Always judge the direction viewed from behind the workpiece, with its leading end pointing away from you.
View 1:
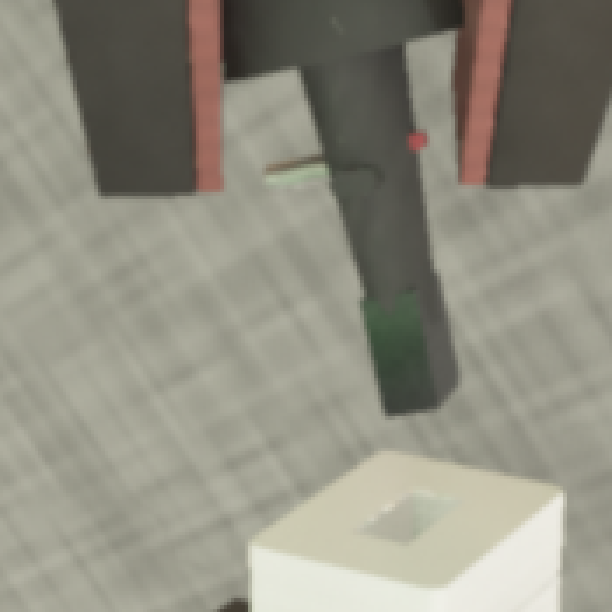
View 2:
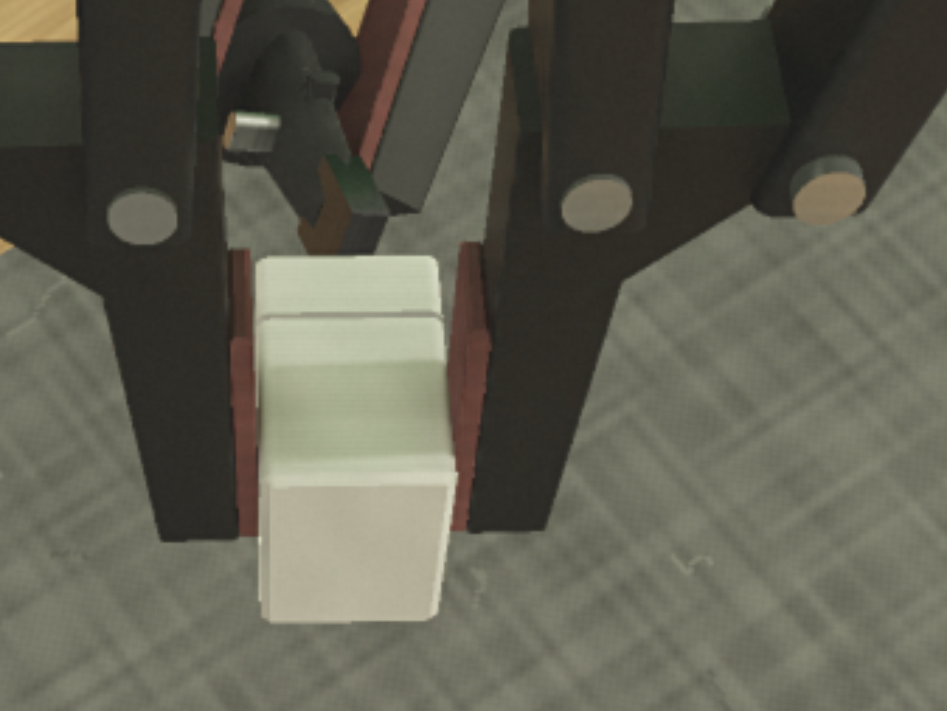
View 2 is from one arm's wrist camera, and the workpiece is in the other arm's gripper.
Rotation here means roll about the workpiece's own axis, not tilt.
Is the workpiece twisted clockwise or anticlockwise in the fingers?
Clockwise
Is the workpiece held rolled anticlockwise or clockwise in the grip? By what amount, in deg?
16° clockwise
